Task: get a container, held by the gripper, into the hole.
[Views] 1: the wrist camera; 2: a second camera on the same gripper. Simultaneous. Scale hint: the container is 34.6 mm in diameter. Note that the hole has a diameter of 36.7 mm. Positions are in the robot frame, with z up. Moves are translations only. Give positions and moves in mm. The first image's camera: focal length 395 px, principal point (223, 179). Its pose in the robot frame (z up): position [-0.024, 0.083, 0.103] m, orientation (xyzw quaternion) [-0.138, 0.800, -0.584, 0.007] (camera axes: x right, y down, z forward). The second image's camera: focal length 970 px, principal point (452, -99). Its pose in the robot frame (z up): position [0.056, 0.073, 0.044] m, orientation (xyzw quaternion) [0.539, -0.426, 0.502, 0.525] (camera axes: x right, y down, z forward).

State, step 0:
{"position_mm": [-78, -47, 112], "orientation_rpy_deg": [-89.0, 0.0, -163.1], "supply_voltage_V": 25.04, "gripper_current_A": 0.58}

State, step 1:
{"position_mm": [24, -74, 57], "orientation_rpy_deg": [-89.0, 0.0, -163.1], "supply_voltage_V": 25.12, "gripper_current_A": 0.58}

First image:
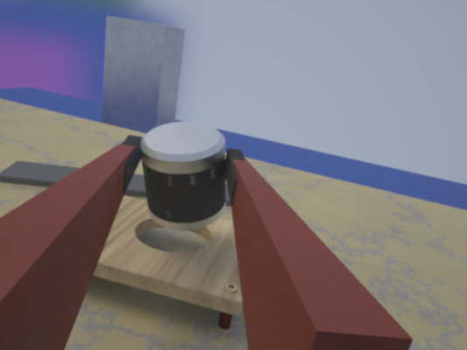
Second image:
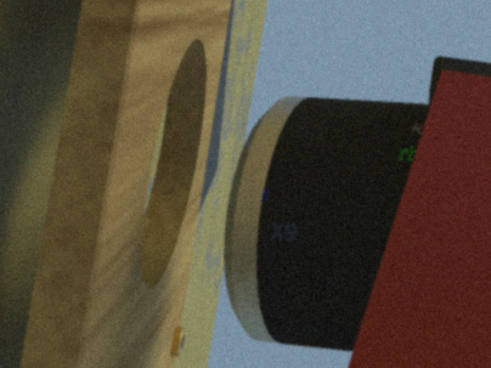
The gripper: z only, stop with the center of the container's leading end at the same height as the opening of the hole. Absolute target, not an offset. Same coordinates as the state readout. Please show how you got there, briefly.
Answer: Now at [24, -74, 57]
Move by [0, 0, -15]
x: 24 + 0 = 24
y: -74 + 0 = -74
z: 57 - 15 = 42
So: [24, -74, 42]
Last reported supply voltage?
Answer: 25.12 V
